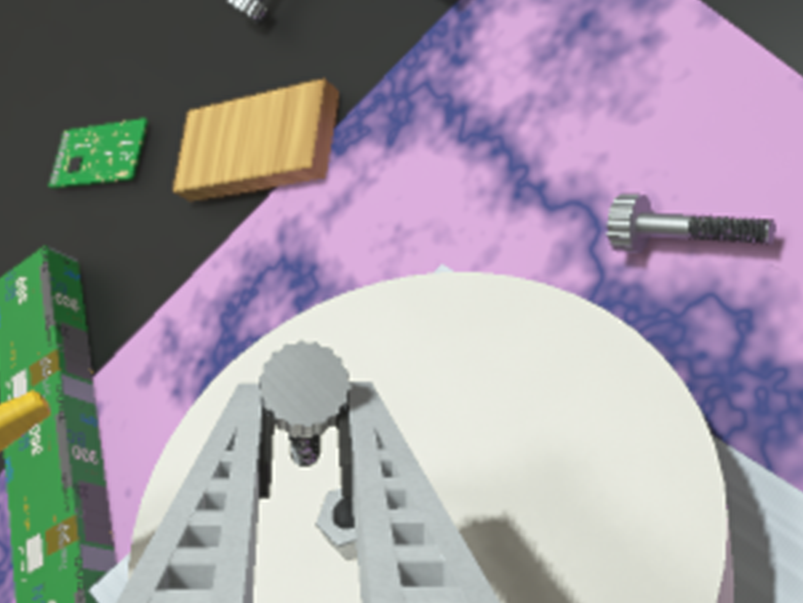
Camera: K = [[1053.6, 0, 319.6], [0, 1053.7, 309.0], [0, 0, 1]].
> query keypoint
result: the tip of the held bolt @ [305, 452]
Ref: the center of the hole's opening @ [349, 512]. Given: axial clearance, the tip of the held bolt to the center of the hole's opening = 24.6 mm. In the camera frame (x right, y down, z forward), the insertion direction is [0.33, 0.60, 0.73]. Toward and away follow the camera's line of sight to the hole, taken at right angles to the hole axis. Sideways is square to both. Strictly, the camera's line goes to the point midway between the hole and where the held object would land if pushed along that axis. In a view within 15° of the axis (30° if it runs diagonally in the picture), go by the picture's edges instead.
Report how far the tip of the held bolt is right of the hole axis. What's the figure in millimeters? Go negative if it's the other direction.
-0.5

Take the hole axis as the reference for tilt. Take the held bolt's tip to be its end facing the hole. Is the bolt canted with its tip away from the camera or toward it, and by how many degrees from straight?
Tip away from the camera, 22°

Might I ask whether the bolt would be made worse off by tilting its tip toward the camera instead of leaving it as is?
No

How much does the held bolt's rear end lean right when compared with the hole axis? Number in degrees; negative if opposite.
10

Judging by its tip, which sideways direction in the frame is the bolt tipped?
Left

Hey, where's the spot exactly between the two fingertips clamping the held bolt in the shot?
[305, 399]

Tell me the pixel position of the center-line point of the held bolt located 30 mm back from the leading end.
[304, 396]

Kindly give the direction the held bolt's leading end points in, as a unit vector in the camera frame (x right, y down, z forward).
[-0.01, 0.43, 0.90]

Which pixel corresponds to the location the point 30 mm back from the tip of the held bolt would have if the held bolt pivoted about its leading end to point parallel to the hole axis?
[243, 362]

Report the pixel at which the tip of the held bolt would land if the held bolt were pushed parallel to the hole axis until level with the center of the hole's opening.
[346, 513]
